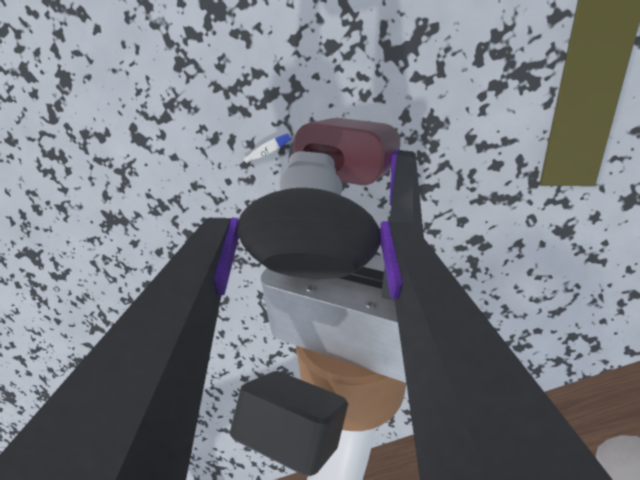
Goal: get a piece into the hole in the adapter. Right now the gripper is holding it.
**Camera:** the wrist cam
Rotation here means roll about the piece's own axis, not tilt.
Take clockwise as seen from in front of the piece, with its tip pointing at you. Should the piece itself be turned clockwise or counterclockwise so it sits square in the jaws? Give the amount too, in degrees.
clockwise, 4.1°
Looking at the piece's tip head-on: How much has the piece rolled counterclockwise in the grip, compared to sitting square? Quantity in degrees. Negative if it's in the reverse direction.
4.1
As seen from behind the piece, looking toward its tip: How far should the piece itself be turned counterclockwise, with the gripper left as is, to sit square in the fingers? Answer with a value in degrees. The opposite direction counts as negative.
4.1
